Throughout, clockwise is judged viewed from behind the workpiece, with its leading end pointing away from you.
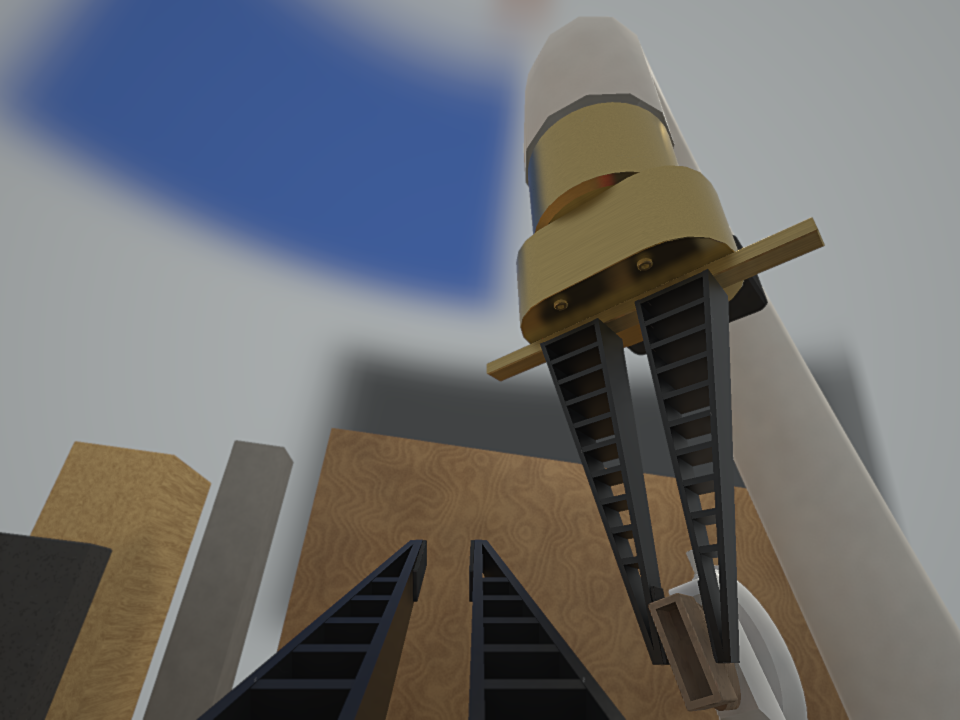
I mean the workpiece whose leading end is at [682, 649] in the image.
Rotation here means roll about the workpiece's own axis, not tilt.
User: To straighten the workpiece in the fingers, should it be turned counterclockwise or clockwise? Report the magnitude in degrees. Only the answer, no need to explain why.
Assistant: counterclockwise, 13°

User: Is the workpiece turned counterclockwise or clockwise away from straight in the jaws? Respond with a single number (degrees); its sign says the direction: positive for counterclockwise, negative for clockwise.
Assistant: -13

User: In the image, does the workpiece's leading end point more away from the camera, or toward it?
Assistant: toward
